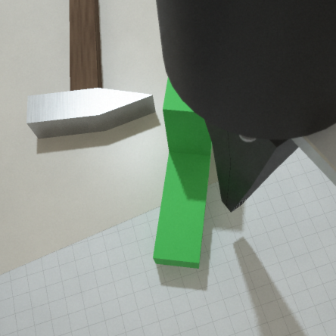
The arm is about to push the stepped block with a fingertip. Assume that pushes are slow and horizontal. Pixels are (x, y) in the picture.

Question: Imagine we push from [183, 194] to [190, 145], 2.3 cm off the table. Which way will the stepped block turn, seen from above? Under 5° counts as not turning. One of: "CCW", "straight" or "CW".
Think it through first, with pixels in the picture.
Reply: In the picture, it goes mostly up.
The center of mass is at [187, 163].
The push's line passes through the center of mass.
Pushing up, through the center of mass, slides it with almost no turn.
Answer: straight
